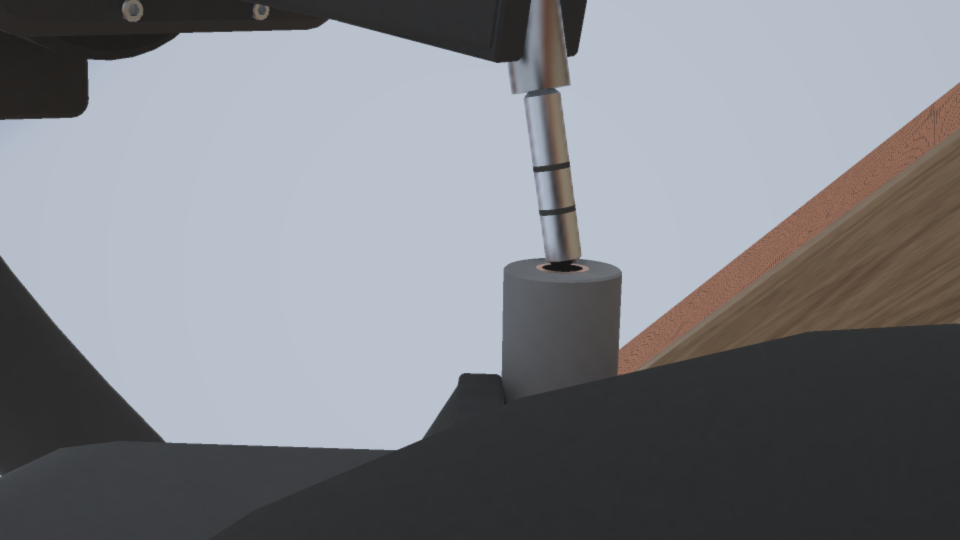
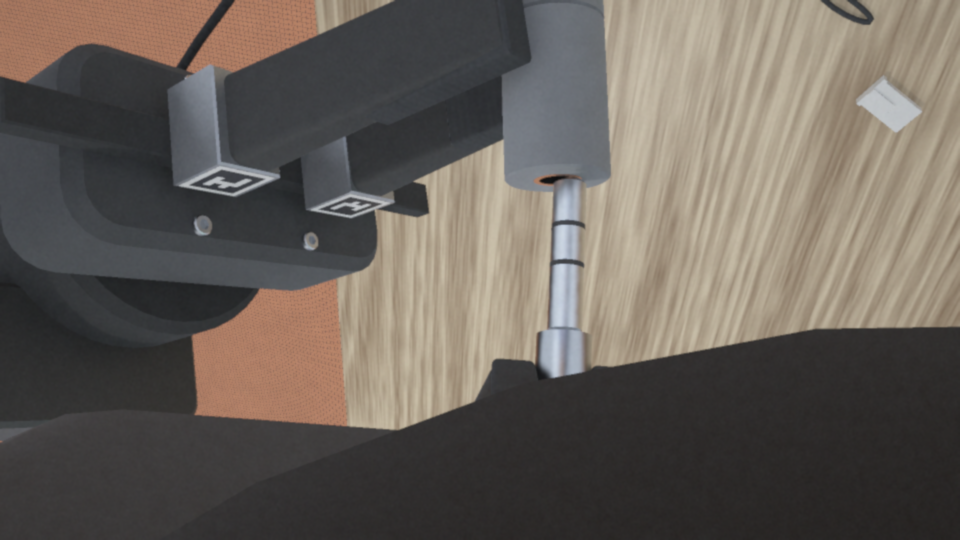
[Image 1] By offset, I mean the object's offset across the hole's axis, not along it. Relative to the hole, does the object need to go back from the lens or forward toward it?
Forward toward the lens, 2.5 mm.
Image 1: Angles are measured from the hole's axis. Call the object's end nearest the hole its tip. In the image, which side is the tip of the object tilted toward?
Right
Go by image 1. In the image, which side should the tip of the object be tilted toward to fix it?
Left
